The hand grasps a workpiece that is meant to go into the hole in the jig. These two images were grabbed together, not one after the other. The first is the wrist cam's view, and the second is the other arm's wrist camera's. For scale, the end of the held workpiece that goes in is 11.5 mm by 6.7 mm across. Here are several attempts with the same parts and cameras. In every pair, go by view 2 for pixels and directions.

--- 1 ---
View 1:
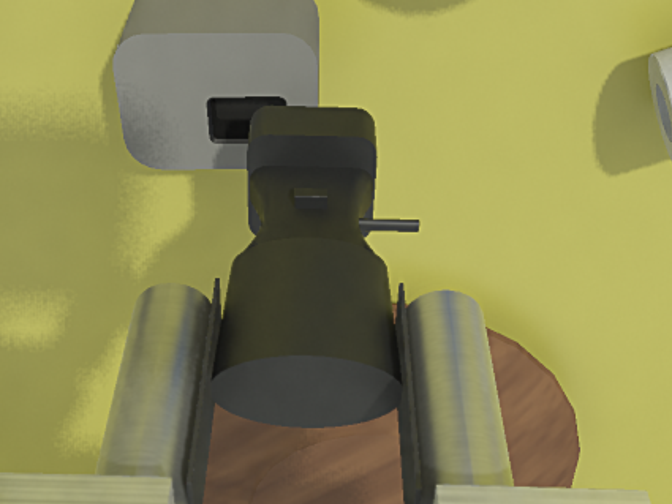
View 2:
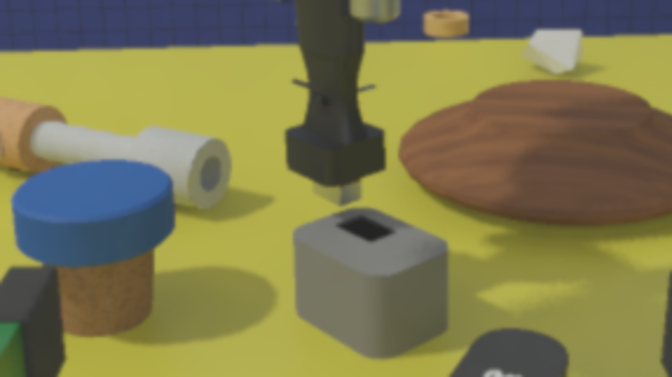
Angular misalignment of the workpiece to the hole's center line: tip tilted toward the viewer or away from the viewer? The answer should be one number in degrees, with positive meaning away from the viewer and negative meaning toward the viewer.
1
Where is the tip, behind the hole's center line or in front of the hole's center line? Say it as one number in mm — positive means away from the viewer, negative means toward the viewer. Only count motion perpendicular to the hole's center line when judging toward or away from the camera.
9.1
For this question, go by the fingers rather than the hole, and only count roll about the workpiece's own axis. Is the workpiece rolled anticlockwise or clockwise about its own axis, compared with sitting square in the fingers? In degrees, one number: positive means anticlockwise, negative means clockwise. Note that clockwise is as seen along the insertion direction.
0
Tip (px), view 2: [337, 196]
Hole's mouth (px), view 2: [365, 228]
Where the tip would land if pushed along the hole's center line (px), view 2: [337, 213]
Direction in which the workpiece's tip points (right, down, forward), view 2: [0.04, 0.97, 0.26]

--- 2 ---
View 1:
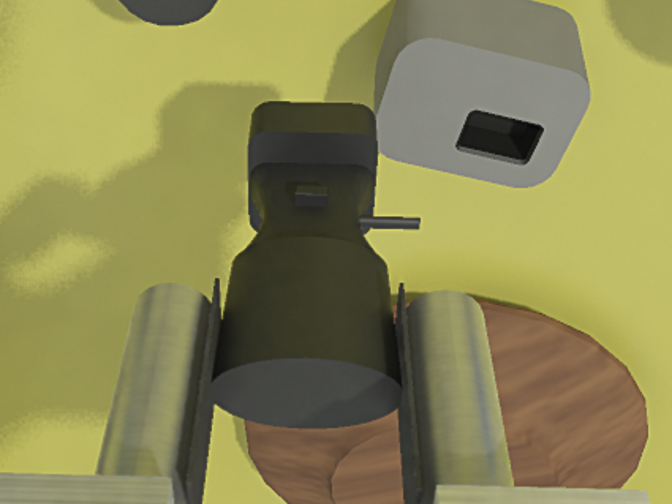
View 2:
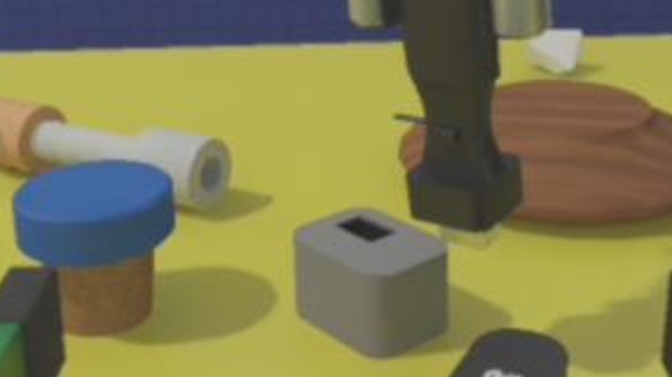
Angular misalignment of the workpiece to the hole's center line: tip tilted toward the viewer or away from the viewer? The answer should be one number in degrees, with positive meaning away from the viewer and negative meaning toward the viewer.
3
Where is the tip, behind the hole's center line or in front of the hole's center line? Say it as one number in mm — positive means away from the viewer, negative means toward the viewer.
-22.5
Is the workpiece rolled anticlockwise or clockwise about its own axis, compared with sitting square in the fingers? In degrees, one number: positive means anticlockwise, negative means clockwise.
0
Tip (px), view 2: [470, 239]
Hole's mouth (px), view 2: [365, 228]
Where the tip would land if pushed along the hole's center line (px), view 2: [470, 272]
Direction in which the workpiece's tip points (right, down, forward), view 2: [0.13, 0.95, 0.30]

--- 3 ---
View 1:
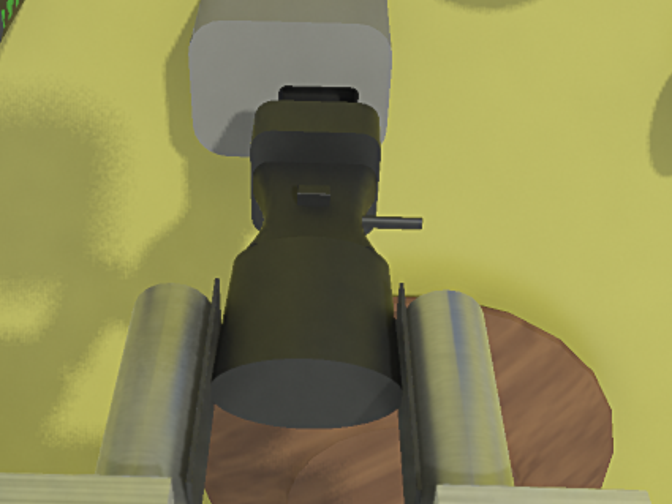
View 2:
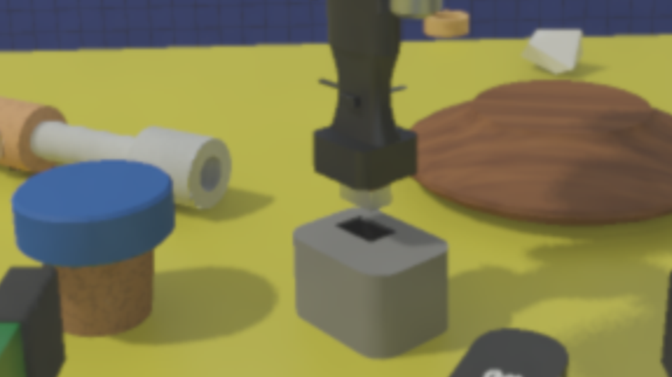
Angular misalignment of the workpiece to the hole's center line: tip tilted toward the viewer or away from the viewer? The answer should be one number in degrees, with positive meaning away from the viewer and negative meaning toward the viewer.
0
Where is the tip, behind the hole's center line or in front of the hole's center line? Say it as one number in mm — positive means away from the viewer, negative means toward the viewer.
-0.1
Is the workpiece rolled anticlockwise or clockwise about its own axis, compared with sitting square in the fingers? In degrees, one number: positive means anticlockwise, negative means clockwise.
0
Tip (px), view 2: [365, 201]
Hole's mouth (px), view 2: [365, 228]
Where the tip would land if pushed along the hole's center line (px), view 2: [366, 228]
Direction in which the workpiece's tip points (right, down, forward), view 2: [0.01, 0.97, 0.25]

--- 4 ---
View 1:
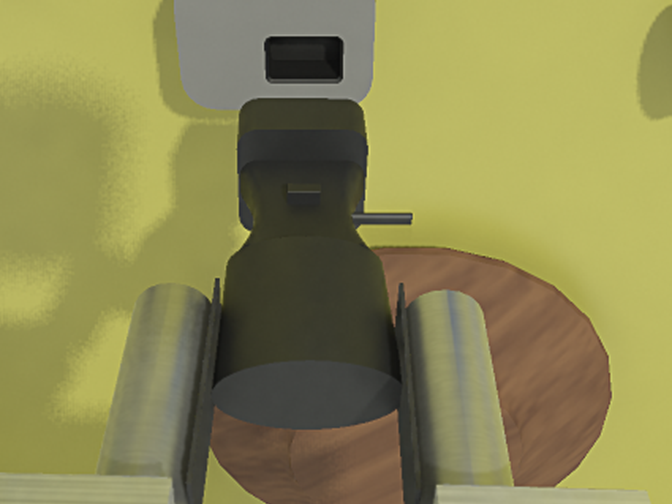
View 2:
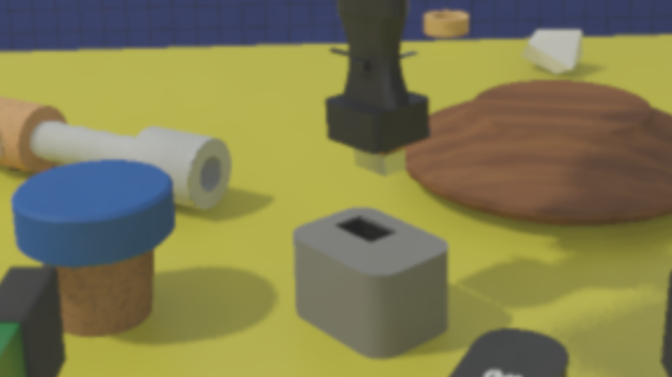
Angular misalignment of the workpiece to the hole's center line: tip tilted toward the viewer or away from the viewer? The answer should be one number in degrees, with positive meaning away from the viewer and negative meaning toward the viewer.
-1
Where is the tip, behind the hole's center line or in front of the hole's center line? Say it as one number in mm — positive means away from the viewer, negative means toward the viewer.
2.7
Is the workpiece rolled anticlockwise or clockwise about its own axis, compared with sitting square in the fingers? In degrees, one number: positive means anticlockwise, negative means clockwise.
0
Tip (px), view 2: [380, 167]
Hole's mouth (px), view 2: [365, 228]
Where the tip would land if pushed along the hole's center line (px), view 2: [380, 223]
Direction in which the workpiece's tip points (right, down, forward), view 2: [0.05, 0.97, 0.23]
